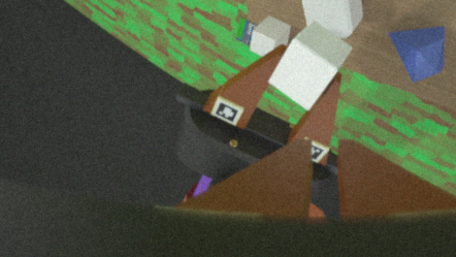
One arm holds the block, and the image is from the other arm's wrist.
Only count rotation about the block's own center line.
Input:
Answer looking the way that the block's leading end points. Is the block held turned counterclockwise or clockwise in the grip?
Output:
Counterclockwise
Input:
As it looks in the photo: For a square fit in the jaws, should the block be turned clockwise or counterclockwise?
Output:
Counterclockwise
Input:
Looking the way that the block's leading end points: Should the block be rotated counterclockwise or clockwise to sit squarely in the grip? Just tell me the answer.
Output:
Clockwise
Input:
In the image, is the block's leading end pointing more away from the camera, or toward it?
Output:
Toward
